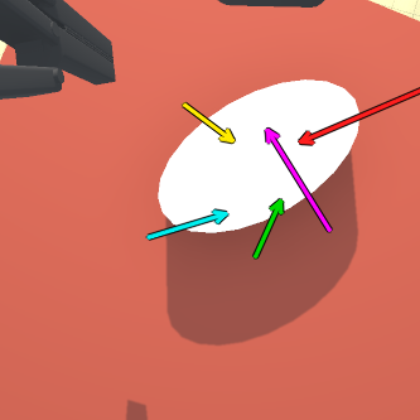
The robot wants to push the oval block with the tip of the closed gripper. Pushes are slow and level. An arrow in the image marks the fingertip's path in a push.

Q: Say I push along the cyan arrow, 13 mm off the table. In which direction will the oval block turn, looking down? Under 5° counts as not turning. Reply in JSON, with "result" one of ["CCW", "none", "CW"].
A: {"result": "CCW"}
